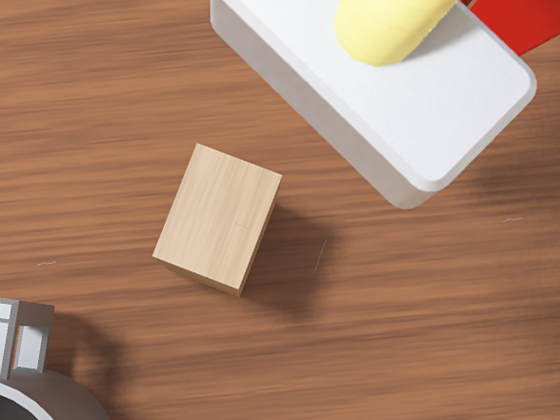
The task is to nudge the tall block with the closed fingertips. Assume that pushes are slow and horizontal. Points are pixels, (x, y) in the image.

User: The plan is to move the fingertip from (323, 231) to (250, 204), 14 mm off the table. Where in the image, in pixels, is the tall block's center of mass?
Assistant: (220, 226)

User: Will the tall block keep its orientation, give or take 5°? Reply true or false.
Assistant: false
